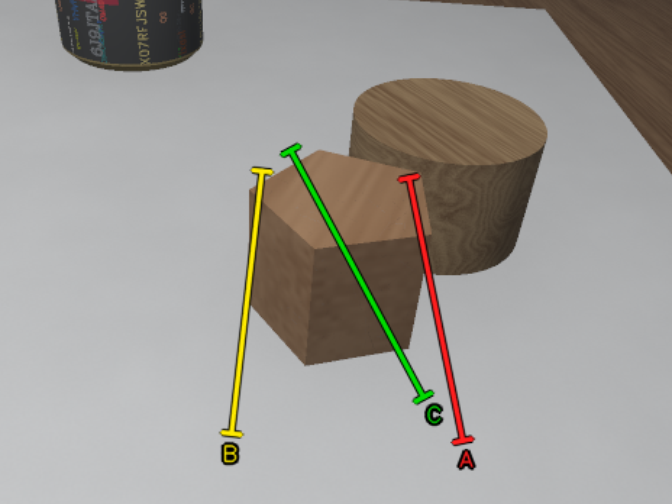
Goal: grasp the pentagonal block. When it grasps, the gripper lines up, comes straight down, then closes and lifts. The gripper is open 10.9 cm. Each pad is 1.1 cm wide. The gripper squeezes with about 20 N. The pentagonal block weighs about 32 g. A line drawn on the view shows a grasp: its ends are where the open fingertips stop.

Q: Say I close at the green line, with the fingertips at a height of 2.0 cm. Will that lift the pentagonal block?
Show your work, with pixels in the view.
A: Open fingertips: [290, 150] and [423, 397]
Way in: clear.
The fingers overlap it by 1.7 cm from their tips.
Width at the pads: 4.3 cm
Once gripped, the pads press on it head-on.
Weight: about 32 g
Center of mass: [340, 255], 0.2 cm horizontally from the middle of where it's gripped
The pads can hold that.
Answer: Yes
